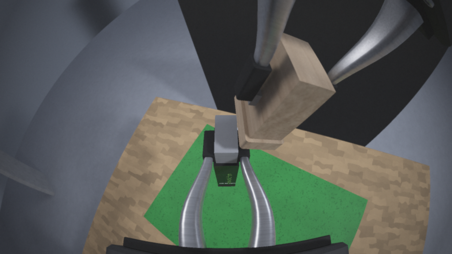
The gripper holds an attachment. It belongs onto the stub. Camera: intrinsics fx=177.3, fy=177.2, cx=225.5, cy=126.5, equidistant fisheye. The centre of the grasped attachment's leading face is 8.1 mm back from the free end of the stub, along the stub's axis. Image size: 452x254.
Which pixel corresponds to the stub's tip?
(226, 132)
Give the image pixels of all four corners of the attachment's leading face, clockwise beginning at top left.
(234, 96), (266, 101), (276, 150), (239, 148)
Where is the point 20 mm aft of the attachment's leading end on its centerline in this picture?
(271, 101)
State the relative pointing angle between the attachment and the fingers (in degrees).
0
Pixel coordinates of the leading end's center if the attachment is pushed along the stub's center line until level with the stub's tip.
(252, 129)
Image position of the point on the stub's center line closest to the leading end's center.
(226, 126)
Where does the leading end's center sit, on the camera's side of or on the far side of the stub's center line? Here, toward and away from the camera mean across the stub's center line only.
Far side
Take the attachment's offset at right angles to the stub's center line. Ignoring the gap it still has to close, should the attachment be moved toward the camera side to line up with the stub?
Yes
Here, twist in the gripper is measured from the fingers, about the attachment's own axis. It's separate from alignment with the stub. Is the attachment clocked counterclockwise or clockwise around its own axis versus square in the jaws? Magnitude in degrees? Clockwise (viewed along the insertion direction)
3 degrees clockwise
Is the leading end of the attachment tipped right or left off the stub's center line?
Left
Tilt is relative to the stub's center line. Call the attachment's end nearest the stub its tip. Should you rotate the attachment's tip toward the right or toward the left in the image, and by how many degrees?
Toward the right, 16°
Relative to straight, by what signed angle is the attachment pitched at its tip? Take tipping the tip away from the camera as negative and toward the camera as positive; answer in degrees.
+3°
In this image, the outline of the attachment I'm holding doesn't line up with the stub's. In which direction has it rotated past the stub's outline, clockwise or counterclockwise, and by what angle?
Counterclockwise, 3°.
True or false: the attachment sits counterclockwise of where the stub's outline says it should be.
True.
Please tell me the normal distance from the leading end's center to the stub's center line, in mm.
16.7
